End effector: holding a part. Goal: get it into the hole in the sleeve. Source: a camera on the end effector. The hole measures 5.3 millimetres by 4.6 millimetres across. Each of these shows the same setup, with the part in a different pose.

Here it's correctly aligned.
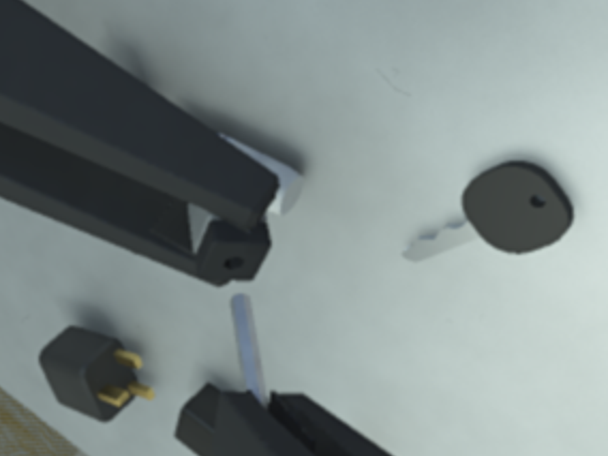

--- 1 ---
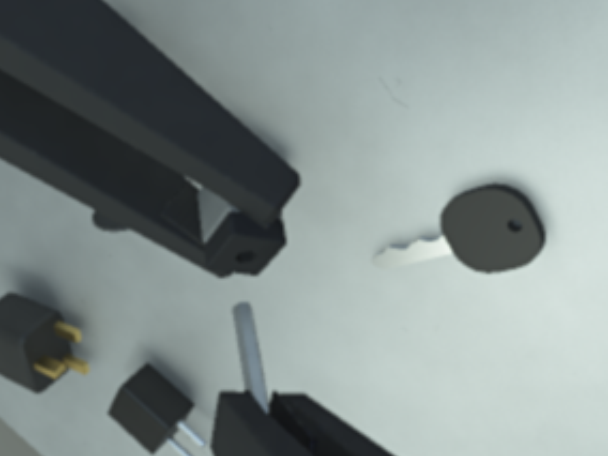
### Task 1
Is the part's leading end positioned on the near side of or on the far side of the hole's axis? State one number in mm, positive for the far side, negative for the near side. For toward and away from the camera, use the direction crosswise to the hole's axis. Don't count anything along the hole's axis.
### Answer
3.8
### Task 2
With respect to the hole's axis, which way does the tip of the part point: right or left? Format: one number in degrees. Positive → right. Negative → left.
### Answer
-2
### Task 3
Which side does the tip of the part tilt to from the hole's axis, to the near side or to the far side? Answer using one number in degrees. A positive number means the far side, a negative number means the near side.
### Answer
10
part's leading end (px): (241, 307)
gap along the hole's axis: 11.3 mm

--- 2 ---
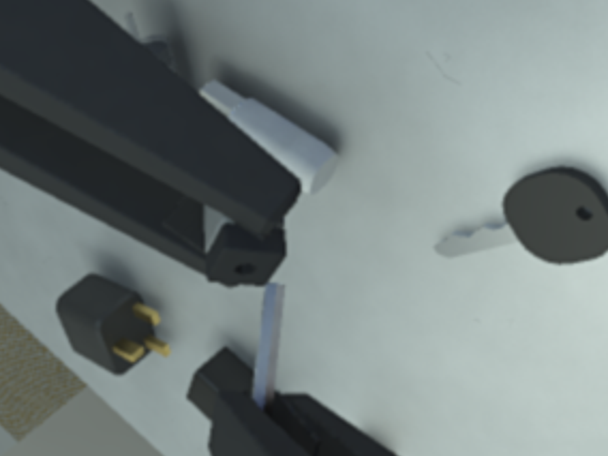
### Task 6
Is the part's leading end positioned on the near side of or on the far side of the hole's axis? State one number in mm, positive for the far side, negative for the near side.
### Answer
1.9
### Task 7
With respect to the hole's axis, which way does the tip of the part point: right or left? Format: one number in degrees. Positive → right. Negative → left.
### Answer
8
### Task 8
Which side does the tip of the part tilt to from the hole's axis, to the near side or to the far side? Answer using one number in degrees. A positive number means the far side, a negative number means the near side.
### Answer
-7
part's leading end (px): (274, 285)
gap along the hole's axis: 3.7 mm

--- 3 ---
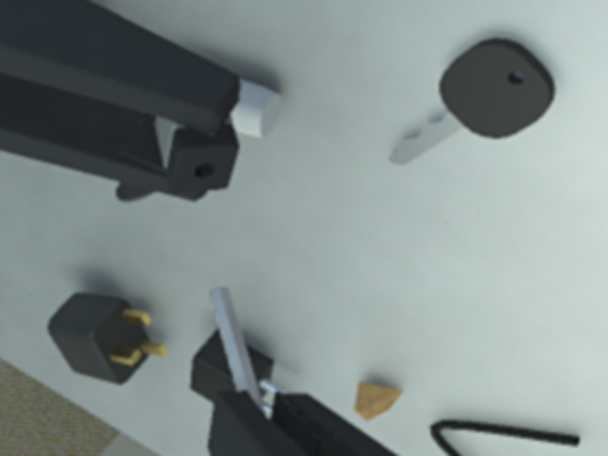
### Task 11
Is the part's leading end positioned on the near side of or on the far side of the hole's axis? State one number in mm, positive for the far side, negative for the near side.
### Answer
7.5
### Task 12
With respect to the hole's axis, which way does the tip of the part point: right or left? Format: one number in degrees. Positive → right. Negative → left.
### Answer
-2
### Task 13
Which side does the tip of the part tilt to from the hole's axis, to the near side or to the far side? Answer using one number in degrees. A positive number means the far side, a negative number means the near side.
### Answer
-11
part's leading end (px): (218, 290)
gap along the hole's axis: 28.3 mm

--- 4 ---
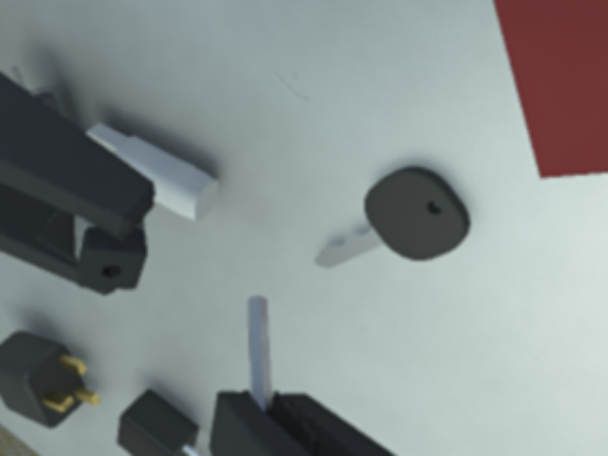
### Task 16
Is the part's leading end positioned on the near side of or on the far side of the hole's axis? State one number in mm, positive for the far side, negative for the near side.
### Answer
10.8
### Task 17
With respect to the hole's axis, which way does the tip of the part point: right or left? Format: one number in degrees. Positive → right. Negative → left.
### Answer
6
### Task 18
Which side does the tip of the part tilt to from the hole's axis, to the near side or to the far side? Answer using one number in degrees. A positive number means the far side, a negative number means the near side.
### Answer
3
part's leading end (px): (257, 300)
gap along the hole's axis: 6.4 mm

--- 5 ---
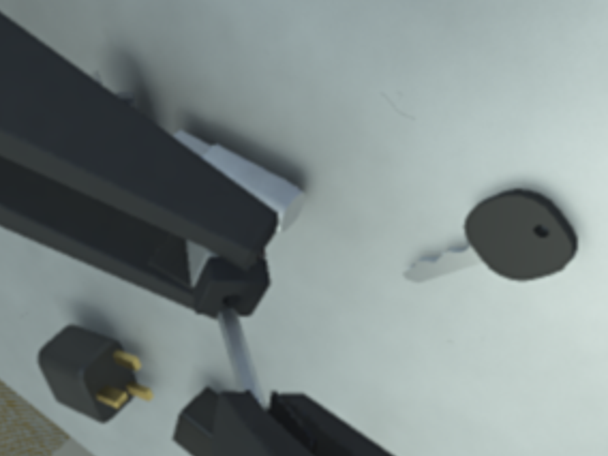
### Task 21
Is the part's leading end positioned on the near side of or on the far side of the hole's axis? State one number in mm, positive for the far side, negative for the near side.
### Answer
3.9
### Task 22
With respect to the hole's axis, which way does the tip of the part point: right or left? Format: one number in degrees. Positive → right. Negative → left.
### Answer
-7
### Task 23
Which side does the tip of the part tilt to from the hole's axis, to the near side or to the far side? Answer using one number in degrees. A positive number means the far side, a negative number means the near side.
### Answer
13
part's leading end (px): (226, 313)
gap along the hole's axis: 1.2 mm

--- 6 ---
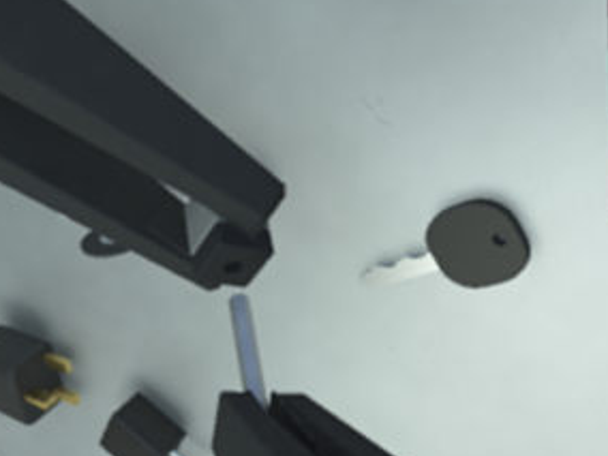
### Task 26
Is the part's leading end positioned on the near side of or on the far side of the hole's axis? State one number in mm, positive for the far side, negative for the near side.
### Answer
0.2
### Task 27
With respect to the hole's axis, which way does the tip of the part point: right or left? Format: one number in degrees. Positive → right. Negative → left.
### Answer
0
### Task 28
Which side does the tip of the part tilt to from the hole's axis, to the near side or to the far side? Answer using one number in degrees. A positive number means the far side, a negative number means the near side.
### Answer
0
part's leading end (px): (238, 298)
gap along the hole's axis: 8.7 mm
